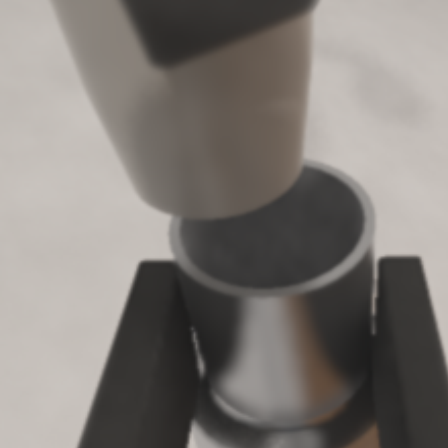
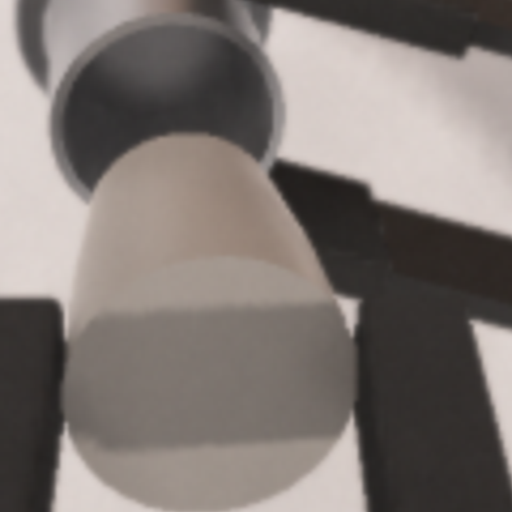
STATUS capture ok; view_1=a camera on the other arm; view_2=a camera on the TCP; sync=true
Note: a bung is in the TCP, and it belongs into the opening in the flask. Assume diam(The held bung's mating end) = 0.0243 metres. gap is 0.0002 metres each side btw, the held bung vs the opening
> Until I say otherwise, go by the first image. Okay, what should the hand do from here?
Move the bung 5.7 mm right and 1.0 mm to the far side. Then push it straight in.
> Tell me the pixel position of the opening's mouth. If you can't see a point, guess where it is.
(271, 220)
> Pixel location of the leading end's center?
(217, 162)
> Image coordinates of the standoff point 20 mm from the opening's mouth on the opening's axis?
(255, 86)
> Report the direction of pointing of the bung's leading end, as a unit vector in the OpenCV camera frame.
[0.06, 0.71, 0.70]
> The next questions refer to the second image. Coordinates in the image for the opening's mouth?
(169, 123)
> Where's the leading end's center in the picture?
(182, 220)
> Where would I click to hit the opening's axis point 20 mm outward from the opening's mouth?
(190, 216)
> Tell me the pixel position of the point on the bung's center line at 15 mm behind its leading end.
(197, 304)
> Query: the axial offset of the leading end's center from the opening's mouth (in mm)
11.2 mm
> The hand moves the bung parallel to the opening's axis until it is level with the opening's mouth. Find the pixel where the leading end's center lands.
(171, 168)
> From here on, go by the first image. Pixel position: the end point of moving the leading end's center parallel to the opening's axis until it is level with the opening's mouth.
(230, 231)
